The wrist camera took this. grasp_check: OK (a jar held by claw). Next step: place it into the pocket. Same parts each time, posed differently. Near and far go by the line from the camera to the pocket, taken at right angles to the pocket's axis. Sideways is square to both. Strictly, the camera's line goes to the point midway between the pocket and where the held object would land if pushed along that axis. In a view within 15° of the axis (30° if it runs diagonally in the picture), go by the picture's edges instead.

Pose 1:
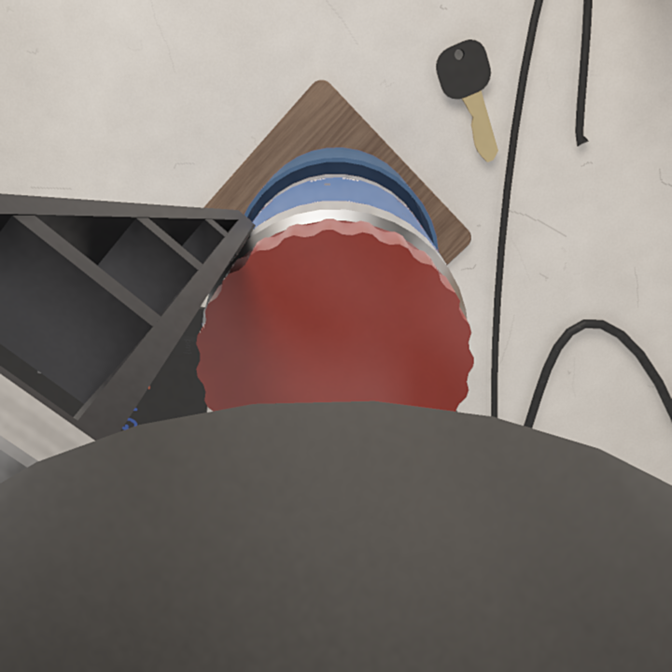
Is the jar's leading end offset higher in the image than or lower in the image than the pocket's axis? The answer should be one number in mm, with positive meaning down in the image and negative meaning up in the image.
-1
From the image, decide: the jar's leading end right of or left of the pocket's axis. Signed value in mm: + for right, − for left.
0
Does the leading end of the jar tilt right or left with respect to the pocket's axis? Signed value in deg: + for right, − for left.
-0.1
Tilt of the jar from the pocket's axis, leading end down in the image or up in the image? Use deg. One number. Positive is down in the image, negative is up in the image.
-0.3
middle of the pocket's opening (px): x=336, y=264
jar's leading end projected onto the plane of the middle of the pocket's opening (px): x=335, y=260

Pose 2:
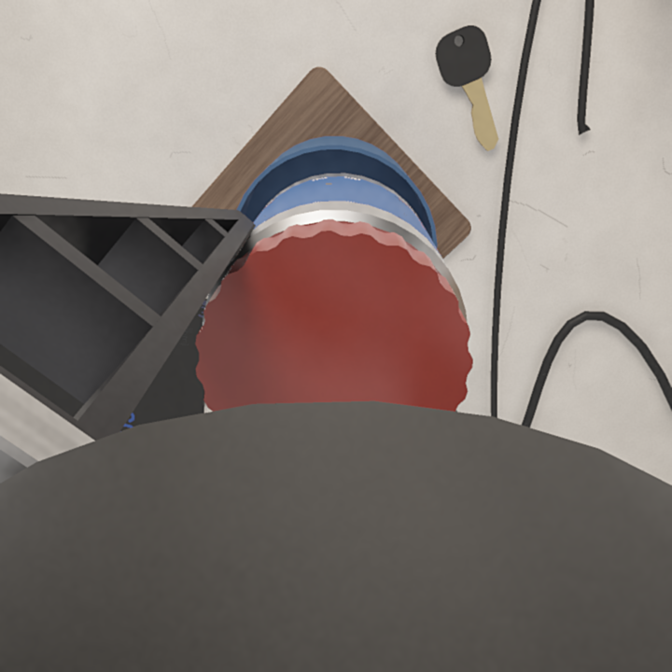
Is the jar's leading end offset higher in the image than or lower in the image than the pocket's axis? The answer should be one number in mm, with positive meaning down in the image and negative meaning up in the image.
2
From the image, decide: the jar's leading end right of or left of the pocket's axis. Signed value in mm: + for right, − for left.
2
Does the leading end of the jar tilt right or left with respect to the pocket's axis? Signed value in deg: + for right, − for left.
0.4
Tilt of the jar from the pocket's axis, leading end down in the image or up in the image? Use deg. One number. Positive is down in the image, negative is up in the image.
-0.2
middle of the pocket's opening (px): x=333, y=253
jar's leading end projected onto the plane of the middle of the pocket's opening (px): x=338, y=260

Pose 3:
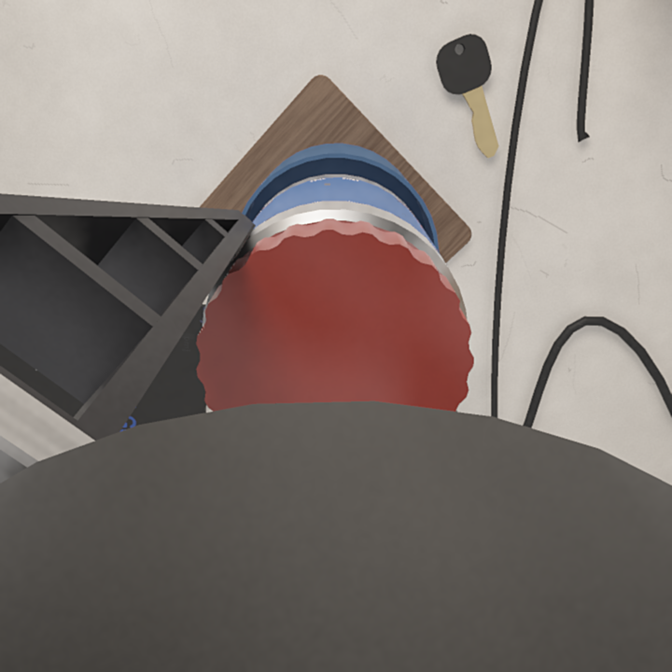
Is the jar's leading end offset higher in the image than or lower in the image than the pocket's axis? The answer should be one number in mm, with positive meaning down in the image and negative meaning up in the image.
0
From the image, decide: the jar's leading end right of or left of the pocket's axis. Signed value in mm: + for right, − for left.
0
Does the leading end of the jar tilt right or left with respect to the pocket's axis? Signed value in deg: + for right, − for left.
0.0
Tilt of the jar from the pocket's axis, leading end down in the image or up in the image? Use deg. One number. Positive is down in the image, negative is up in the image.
0.0
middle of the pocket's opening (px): x=335, y=260
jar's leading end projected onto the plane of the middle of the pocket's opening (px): x=335, y=260

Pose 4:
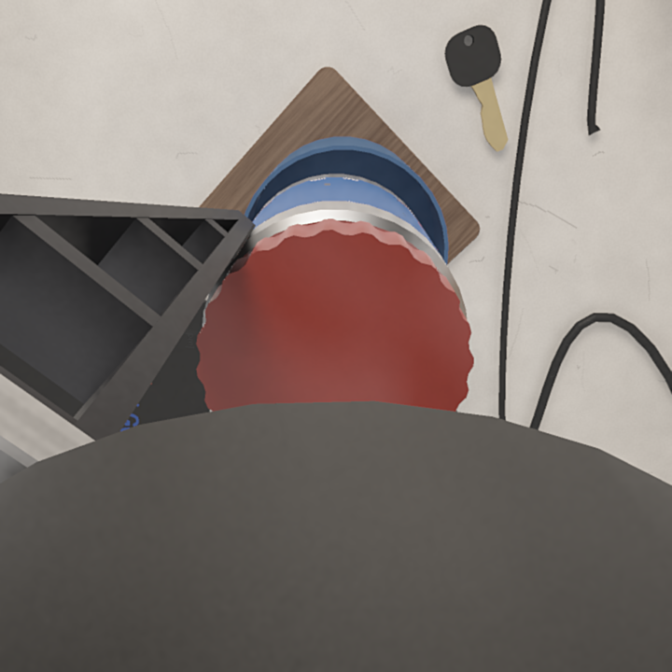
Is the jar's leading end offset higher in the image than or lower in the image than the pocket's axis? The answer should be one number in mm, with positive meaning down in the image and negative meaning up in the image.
3
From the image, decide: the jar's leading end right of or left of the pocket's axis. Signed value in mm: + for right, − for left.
-3
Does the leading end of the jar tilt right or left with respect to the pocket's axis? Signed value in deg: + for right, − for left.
0.0
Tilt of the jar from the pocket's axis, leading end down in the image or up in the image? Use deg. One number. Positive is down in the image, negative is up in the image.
-0.1
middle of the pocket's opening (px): x=343, y=255
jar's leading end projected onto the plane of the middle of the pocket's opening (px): x=335, y=262

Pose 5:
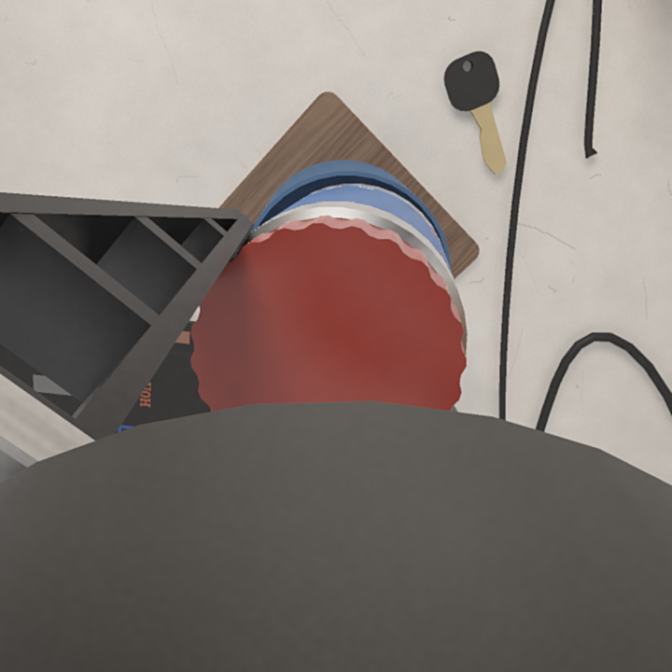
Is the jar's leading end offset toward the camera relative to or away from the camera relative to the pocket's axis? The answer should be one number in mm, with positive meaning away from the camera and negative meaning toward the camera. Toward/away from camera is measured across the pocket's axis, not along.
-2
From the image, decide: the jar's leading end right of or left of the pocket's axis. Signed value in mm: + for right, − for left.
3
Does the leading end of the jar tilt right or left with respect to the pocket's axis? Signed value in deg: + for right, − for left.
6.7
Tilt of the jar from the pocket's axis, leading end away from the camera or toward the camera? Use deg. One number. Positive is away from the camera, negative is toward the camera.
2.9
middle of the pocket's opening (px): x=346, y=279
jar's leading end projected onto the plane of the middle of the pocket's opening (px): x=352, y=274

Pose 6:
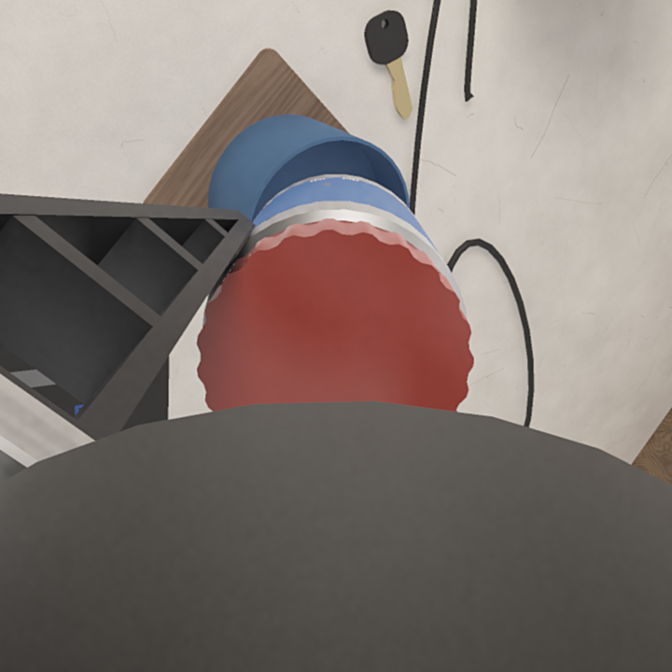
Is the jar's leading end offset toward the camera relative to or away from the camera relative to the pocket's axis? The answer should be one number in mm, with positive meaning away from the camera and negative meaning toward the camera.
-15
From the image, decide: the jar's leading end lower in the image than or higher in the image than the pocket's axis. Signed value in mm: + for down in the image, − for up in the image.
11
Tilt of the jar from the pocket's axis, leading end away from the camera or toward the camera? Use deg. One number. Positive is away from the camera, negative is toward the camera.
27.5
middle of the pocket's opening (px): x=333, y=231
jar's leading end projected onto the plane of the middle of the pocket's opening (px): x=293, y=234

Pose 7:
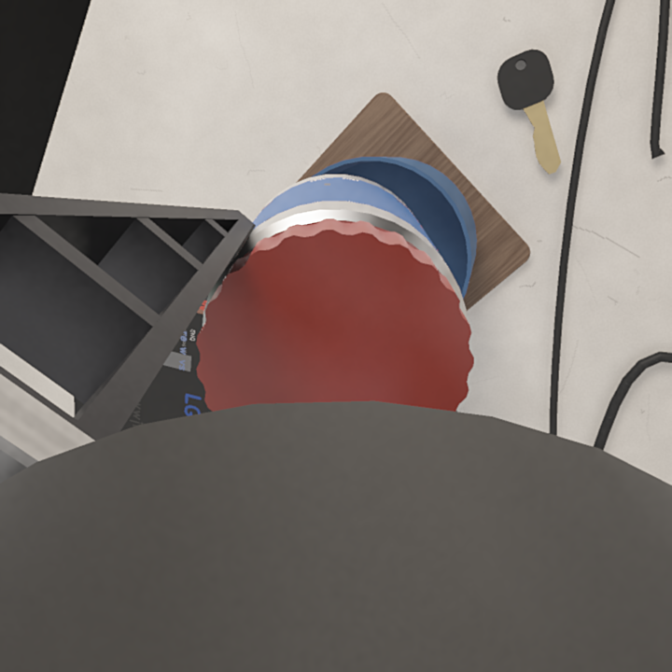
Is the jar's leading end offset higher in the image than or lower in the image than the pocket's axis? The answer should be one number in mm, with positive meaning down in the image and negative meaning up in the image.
0
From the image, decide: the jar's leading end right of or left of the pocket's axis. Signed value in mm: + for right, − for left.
-8
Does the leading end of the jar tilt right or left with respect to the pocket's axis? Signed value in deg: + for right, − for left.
-15.0
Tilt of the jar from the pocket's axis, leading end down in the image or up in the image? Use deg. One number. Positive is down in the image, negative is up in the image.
-5.4
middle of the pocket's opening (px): x=368, y=261
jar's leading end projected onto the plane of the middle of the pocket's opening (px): x=348, y=260

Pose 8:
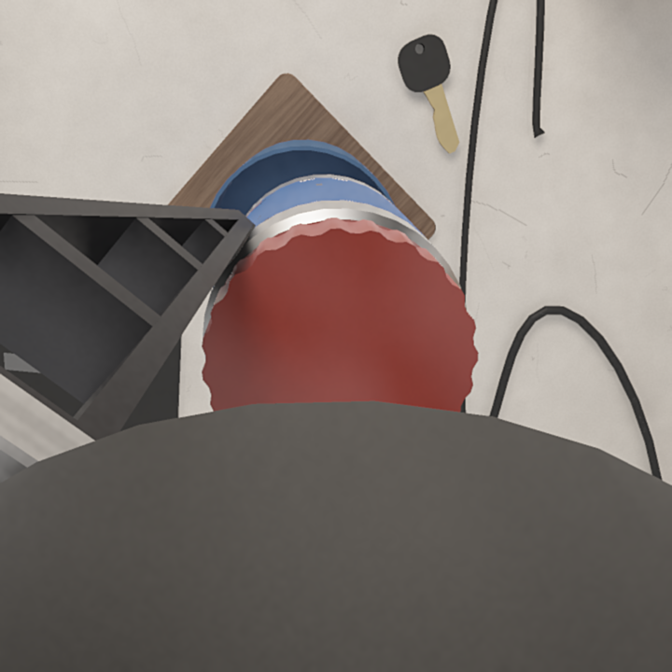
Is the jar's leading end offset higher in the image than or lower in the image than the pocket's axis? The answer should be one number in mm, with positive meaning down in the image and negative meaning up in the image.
2
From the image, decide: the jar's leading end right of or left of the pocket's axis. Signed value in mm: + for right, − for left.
7
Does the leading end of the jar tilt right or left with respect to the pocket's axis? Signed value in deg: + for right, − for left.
-1.2
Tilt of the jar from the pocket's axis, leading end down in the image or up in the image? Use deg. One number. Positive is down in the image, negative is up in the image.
-0.8
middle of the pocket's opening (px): x=304, y=251
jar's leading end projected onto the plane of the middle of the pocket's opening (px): x=322, y=256
